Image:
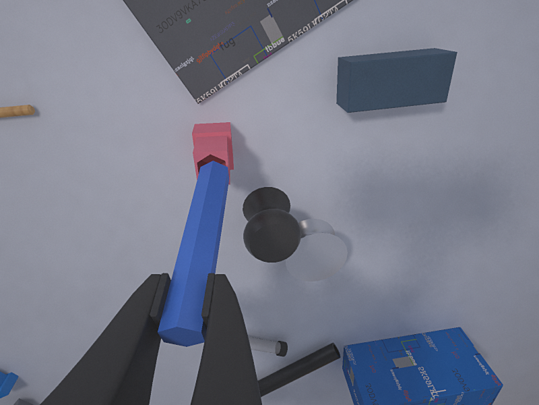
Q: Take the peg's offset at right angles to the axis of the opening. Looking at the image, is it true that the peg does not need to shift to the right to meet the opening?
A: Yes
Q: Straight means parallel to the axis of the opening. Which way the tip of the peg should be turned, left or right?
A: It should be turned to the left.
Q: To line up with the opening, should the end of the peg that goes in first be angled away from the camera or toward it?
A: away
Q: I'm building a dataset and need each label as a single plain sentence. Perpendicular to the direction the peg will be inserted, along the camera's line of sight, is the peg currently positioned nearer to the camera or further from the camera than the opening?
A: It is positioned further from the camera.
